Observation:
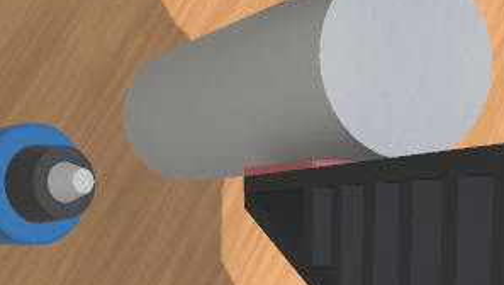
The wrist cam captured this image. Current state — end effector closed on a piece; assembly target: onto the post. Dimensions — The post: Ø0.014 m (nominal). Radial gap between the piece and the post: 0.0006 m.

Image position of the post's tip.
(83,181)
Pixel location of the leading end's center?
(184,116)
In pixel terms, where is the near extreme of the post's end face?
(73,182)
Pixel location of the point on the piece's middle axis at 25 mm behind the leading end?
(261,96)
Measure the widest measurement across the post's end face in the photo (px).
25
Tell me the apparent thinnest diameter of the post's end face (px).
21
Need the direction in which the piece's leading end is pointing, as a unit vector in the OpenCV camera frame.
[-0.37, -0.05, 0.93]
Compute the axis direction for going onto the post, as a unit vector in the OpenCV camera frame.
[-0.64, -0.03, 0.77]
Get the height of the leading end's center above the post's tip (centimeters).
3.19
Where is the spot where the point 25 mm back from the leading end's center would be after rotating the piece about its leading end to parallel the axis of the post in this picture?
(315,98)
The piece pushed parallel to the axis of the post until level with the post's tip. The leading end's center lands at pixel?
(60,132)
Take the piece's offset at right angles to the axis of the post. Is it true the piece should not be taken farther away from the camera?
No
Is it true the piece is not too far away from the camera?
Yes
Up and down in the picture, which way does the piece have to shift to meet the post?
Down
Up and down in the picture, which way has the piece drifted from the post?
Up
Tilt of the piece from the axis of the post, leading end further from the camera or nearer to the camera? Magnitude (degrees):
18 degrees further
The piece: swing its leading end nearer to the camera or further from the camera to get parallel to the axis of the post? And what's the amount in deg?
18 degrees nearer
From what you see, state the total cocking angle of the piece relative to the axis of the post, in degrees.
19
